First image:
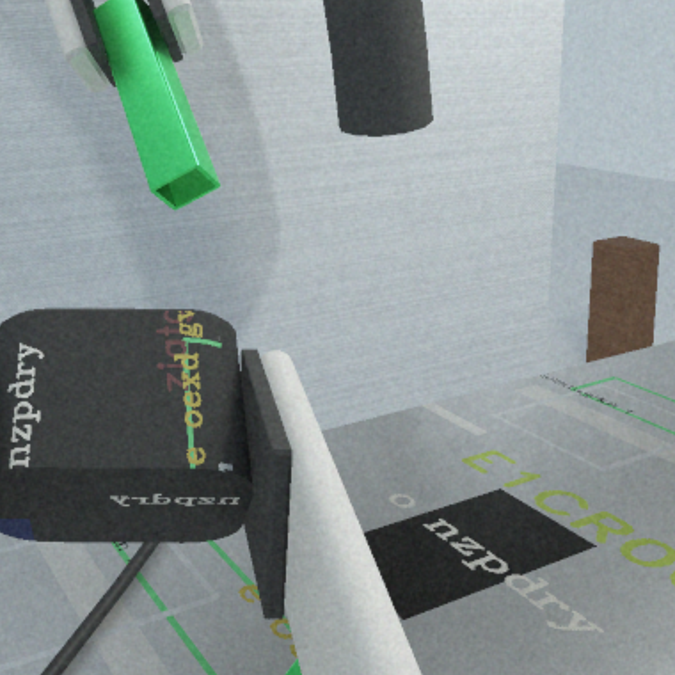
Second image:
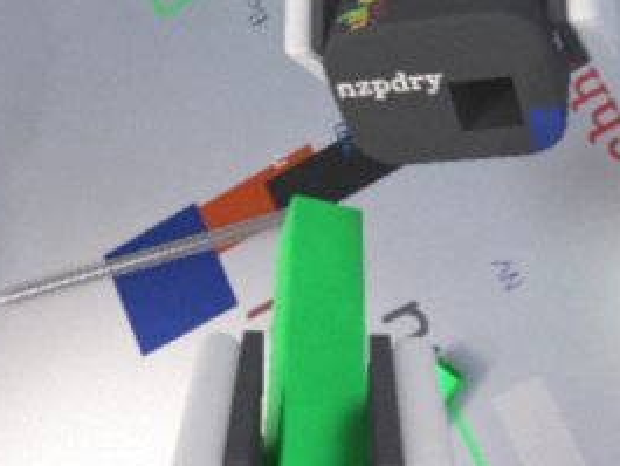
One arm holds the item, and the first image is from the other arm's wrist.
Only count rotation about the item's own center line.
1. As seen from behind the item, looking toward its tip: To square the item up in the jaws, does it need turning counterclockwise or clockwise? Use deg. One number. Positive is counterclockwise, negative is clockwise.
13
